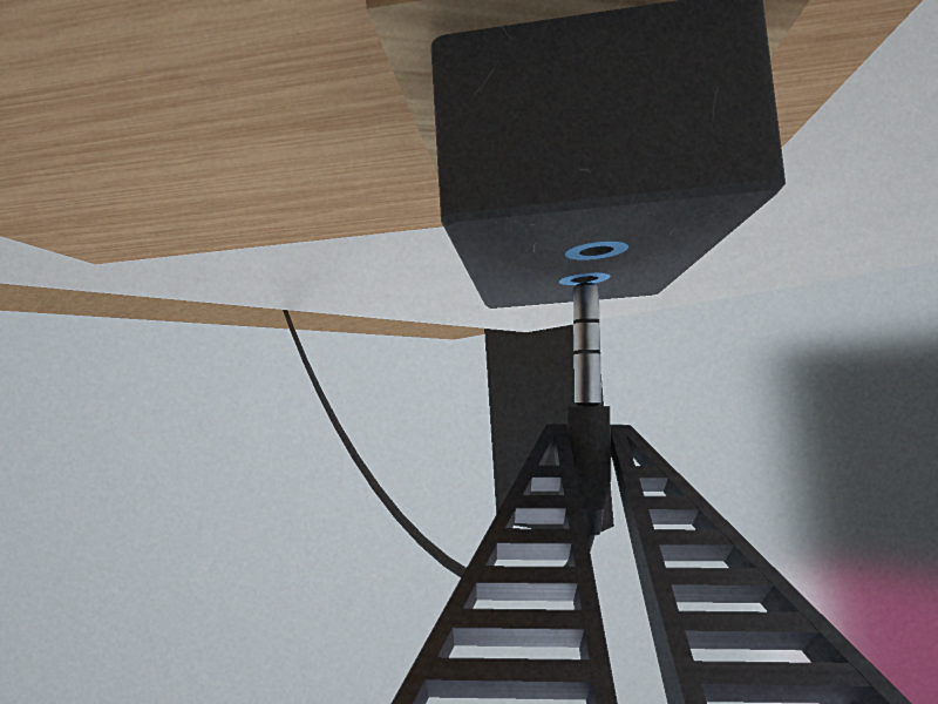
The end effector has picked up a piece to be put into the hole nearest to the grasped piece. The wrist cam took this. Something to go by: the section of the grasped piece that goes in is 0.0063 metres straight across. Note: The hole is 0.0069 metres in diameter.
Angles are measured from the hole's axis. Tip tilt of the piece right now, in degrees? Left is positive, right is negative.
-4°
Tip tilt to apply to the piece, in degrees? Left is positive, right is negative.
+4°
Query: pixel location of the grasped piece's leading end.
(585, 284)
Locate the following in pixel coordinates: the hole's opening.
(584, 279)
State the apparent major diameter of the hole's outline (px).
28 px
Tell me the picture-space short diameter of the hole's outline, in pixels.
6 px
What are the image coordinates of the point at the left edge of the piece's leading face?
(576, 284)
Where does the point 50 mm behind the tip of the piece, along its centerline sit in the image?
(589, 490)
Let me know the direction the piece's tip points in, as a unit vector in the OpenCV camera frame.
[0.00, -1.00, 0.09]
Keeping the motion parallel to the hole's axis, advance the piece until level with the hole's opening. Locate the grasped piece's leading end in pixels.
(585, 279)
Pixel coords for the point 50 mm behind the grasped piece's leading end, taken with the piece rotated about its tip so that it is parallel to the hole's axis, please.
(603, 490)
